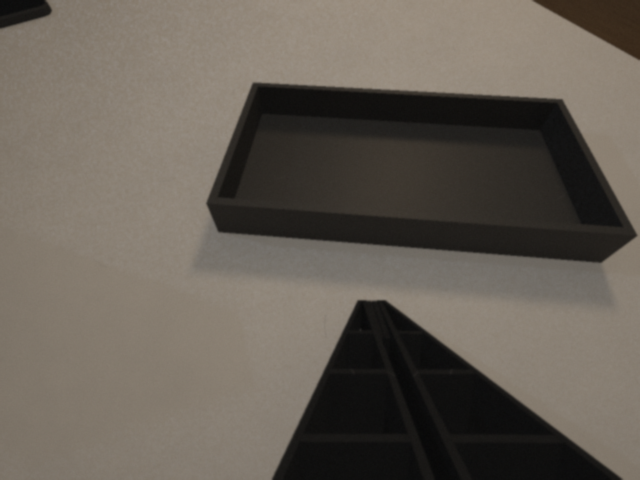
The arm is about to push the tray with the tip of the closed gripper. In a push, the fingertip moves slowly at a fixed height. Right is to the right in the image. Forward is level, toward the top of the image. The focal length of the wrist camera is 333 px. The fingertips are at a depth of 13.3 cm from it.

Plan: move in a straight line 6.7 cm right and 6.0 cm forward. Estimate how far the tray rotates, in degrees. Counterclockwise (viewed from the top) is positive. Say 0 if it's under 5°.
19

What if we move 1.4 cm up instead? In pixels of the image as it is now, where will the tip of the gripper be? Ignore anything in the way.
[375, 299]
